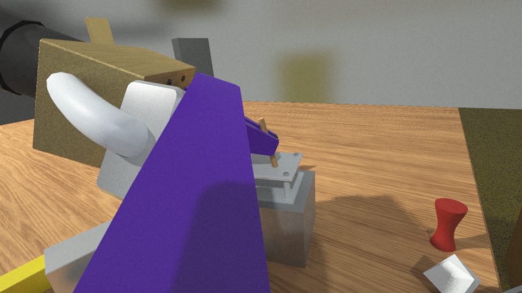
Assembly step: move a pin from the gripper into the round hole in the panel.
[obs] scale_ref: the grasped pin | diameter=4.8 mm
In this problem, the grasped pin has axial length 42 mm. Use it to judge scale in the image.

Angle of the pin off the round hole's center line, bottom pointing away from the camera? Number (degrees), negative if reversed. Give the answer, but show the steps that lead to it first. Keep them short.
If it were straight, the pin would be seen about 65° from end-on
It's seen about 64° from end-on
Its top leans 65 - 64 = 1° nearer to the camera, so its bottom points further from the camera
Final answer: 1
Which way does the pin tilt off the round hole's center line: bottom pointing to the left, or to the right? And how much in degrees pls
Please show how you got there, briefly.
Bottom at (275, 165)
30 mm back along its center line: (265, 132)
If it were straight, that would be at (272, 131)
The difference has a component of 7.8 px to the left
At about 1.29 px/mm, that's 7.8 / 1.29 = 6.0 mm
Its top leans asin(6.0 / 30) = 12° that way, so its bottom points to the right
Final answer: 12° right
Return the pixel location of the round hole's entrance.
(273, 165)
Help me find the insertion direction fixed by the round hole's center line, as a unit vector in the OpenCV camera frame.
[0.09, 0.93, 0.35]
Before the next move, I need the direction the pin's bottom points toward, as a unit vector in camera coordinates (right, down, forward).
[0.29, 0.89, 0.35]
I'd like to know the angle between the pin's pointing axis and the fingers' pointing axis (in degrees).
52
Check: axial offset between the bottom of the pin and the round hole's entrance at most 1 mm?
Yes
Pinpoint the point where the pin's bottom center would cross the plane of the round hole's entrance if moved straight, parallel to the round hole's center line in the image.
(275, 166)
